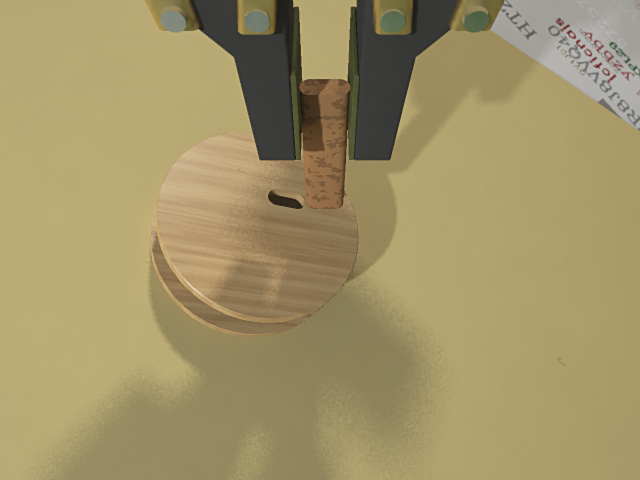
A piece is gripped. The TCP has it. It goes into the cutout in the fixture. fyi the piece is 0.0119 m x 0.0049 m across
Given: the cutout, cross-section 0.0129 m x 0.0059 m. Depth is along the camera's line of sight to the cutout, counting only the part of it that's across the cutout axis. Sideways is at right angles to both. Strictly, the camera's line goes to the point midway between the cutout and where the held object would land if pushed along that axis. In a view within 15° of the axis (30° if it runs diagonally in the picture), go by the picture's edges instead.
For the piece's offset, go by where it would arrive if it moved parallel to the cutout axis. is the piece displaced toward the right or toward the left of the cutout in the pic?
toward the right

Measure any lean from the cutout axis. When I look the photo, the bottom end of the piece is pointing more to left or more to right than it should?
right
